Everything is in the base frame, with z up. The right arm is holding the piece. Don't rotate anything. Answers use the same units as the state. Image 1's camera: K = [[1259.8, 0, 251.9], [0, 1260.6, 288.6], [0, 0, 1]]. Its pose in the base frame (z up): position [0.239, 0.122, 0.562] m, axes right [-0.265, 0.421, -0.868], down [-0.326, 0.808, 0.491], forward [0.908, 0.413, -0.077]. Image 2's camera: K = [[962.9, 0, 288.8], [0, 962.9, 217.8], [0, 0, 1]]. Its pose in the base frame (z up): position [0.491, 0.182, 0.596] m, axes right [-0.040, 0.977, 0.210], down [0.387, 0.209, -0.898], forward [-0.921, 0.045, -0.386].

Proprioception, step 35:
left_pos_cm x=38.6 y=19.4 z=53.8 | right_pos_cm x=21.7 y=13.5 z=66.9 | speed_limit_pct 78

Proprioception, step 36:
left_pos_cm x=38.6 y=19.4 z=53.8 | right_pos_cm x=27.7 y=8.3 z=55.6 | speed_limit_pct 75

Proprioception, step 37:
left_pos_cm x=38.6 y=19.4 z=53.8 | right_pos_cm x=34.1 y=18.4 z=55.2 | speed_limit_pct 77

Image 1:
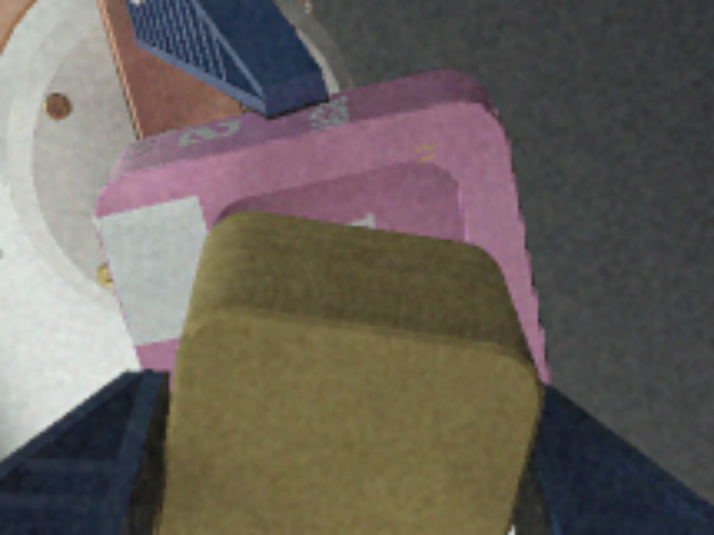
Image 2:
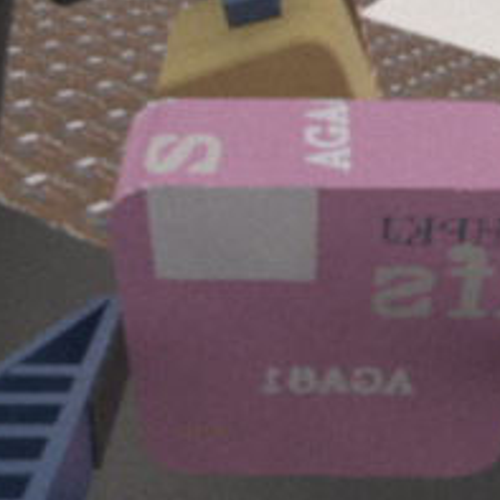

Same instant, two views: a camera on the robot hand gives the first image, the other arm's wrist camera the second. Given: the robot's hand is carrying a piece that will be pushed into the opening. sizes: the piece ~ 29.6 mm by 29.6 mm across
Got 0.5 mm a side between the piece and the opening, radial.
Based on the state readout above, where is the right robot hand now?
x=34.1 y=18.4 z=55.2

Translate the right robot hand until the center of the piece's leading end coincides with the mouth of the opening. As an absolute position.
x=36.8 y=19.2 z=54.3

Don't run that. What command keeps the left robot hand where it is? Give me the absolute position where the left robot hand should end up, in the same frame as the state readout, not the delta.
x=38.6 y=19.4 z=53.8
